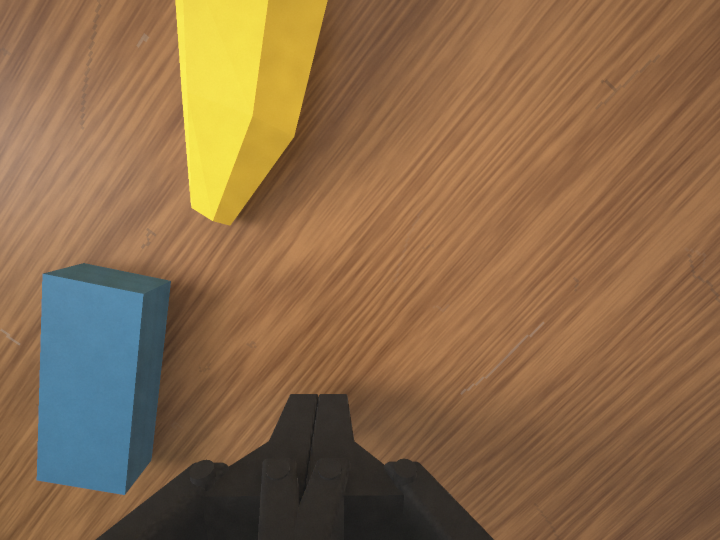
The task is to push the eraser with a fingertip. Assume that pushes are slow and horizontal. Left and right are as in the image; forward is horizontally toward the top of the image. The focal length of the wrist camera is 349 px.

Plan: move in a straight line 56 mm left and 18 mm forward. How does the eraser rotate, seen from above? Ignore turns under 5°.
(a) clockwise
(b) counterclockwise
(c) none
b

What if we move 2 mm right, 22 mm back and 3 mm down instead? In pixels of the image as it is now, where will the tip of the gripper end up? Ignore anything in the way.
[327, 476]

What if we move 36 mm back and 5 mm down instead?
[323, 507]
